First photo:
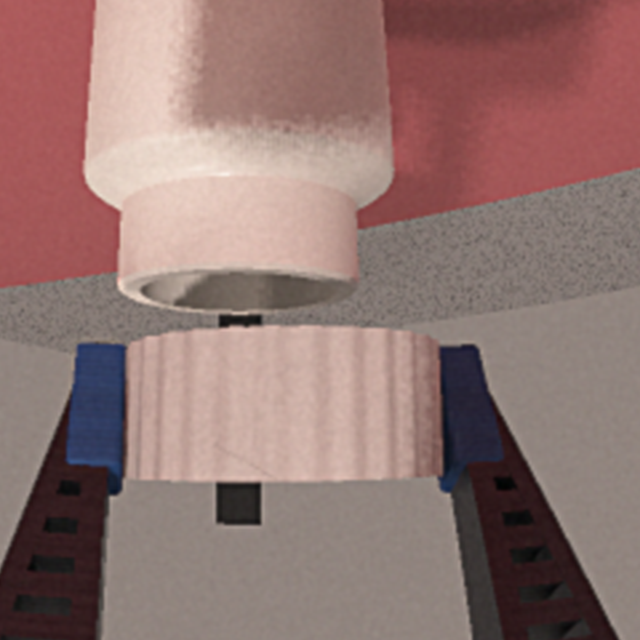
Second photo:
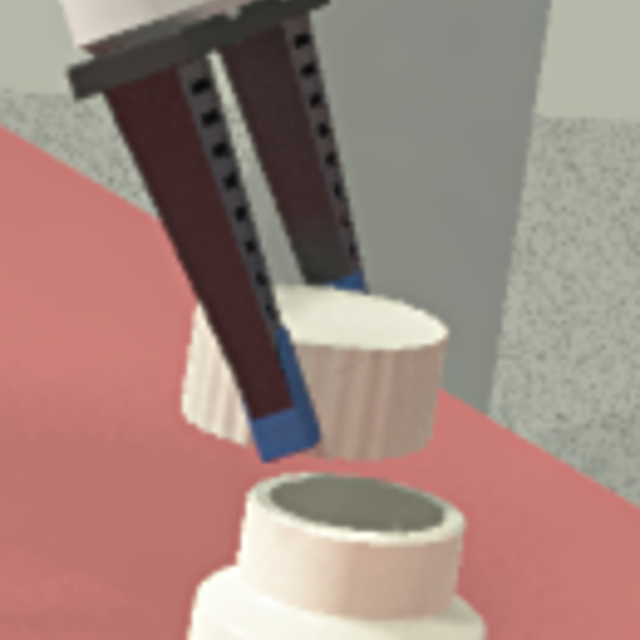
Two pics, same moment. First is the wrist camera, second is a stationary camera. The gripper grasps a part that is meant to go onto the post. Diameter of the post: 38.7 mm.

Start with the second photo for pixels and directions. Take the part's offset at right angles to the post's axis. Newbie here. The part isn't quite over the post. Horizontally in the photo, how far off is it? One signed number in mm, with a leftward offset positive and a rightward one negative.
+11.2 mm

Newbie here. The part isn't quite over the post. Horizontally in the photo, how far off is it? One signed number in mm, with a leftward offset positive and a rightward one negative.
+11.2 mm

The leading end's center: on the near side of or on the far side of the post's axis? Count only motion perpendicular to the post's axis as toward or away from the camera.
Far side

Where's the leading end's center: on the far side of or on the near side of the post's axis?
Far side
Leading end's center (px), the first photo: (283, 350)
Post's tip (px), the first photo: (238, 293)
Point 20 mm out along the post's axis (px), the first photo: (237, 417)
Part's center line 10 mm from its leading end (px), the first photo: (283, 418)
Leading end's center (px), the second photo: (306, 422)
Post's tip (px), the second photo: (358, 505)
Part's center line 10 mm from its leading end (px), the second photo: (315, 367)
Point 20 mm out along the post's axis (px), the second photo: (375, 392)
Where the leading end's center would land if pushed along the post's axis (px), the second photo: (297, 484)
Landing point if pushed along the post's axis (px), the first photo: (282, 277)

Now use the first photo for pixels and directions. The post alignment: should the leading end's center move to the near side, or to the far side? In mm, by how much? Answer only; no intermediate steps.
12.0 mm to the far side

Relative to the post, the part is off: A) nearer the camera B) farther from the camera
A

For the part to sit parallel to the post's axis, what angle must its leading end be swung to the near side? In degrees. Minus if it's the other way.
0.0
